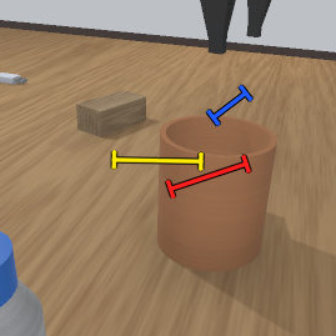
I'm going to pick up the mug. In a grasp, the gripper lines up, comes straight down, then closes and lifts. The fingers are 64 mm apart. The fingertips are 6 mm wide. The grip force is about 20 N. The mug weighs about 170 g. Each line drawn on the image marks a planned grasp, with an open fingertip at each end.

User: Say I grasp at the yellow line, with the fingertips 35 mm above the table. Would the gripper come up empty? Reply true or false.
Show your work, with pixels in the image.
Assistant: Open fingertips: [114, 159] and [200, 161]
Way in: a finger hits the mug at [211, 127].
Answer: true
